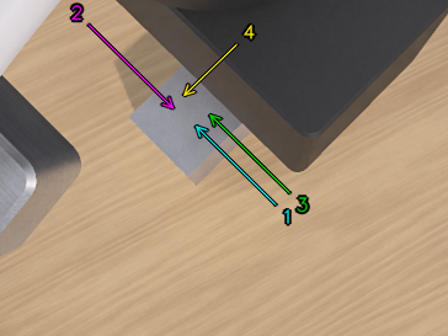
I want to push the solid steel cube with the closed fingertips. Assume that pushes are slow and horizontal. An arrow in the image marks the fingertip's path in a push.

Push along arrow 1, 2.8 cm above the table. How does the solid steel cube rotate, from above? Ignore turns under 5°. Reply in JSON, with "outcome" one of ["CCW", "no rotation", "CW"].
{"outcome": "no rotation"}
